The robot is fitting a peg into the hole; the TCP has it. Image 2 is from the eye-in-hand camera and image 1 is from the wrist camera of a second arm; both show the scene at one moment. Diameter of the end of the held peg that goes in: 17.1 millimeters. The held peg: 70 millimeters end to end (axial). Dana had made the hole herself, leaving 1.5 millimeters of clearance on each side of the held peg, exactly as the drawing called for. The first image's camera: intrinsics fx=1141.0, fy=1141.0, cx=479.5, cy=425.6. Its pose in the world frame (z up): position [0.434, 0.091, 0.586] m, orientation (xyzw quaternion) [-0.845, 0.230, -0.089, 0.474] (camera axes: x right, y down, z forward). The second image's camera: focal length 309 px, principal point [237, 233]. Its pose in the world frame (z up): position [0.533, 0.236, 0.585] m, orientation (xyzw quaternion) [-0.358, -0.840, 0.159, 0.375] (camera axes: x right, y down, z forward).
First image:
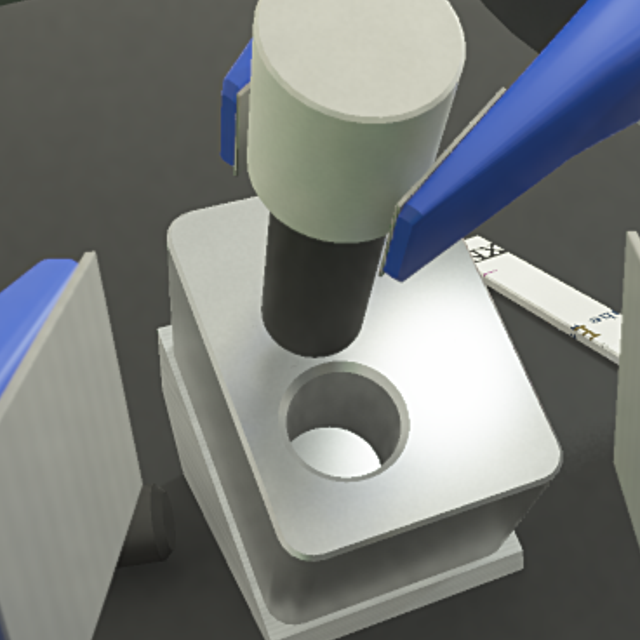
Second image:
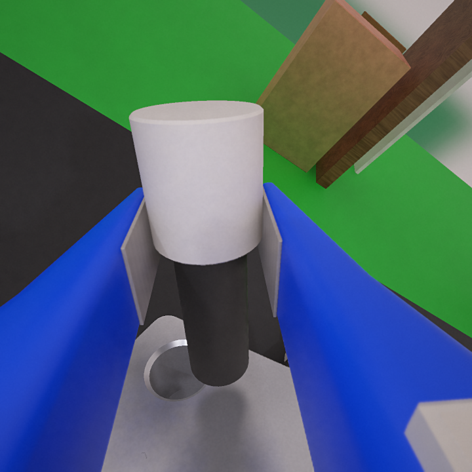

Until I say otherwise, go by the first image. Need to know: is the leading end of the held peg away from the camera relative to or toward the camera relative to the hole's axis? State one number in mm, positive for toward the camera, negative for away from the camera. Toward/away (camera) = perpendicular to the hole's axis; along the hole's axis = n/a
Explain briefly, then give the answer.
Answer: The first image: tip at [312, 317], hole at [345, 420]
The second image: tip at [220, 363], hole at [179, 367]
Let g be the gap along the axis, d the offset away from the first image's camera, and s the offset to the right in the first image
s ≈ -9.2 mm
In the first image it looks 15.3 mm out along the axis: 0.41 g + 0.91 d + 0.05 s = 15.3
In the second image it looks -2.1 mm out along the axis: 0.6 g - 0.78 d - 0.16 s = -2.1
Solving: g = 10.4 mm, d = 12.6 mm
Answer: -12.6
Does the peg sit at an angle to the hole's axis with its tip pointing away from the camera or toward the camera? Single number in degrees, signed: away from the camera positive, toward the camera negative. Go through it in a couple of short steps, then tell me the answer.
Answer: If it were straight, the peg would be seen about 29° from end-on
It's seen about 28° from end-on
Its back end leans 29 - 28 = 1° toward the camera, so its tip points away from the camera
Answer: +1
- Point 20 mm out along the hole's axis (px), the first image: [358, 369]
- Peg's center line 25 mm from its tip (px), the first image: [325, 240]
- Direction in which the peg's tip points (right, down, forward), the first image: [-0.21, 0.37, 0.90]
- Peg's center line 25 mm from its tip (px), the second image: [214, 299]
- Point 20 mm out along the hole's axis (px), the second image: [172, 325]
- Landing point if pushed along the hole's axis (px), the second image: [221, 385]
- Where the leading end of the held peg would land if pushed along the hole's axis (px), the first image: [307, 345]
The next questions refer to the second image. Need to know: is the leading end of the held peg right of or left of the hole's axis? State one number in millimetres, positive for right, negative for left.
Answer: +12.5
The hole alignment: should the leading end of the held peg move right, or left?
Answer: Left
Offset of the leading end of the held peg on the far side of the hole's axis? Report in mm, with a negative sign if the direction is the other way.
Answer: -9.4
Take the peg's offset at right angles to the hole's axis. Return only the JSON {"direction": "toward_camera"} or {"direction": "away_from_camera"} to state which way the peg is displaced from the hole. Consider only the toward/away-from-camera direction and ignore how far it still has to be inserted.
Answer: {"direction": "toward_camera"}
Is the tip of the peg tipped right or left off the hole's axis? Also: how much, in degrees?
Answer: 1° right
